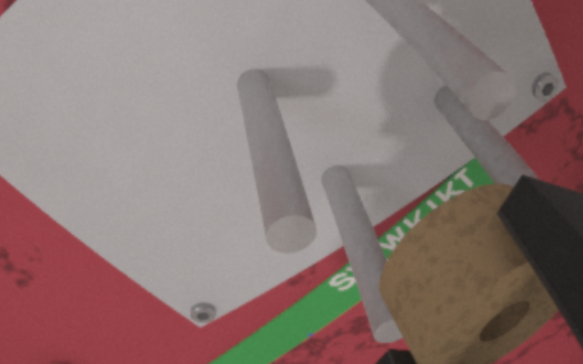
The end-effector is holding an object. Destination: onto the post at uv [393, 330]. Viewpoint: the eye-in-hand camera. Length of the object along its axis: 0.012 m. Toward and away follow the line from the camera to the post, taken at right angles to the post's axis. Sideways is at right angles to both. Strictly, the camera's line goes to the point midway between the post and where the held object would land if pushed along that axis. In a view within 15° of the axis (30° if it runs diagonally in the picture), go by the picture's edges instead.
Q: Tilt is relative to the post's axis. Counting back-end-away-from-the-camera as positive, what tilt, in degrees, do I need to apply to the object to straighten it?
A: -7 degrees
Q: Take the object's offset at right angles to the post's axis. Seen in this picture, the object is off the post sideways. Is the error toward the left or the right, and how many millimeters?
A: Toward the right, 12.5 mm
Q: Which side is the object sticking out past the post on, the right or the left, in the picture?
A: right
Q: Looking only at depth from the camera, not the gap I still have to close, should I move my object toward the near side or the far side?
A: Toward the far side.
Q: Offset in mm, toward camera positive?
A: 20.2 mm
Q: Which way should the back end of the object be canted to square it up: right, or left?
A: It should be canted left.
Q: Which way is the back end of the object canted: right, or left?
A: It's canted right.
